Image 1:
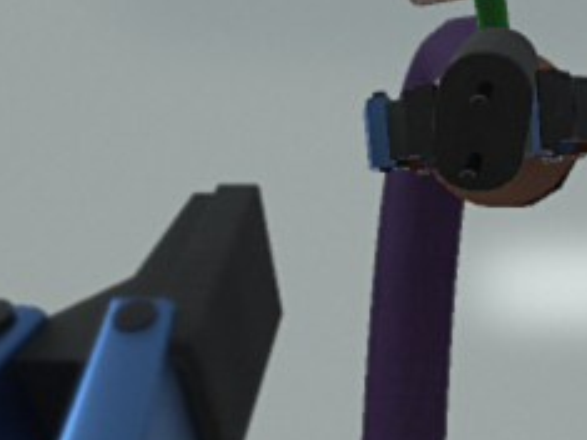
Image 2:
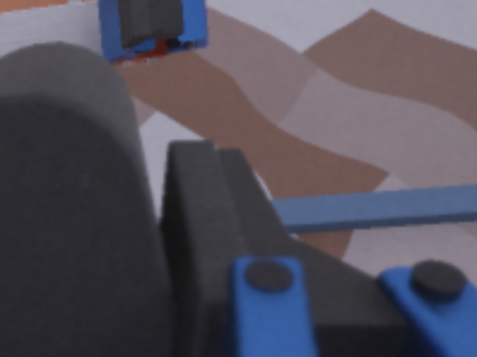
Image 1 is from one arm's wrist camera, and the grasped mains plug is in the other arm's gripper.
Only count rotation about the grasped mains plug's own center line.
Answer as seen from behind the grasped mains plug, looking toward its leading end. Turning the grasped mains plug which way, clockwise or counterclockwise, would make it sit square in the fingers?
Clockwise

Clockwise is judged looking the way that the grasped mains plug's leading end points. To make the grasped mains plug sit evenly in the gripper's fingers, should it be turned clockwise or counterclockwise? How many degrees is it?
Clockwise, 14°

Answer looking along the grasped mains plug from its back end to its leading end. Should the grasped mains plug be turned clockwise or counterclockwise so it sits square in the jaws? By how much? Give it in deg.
Clockwise, 14°
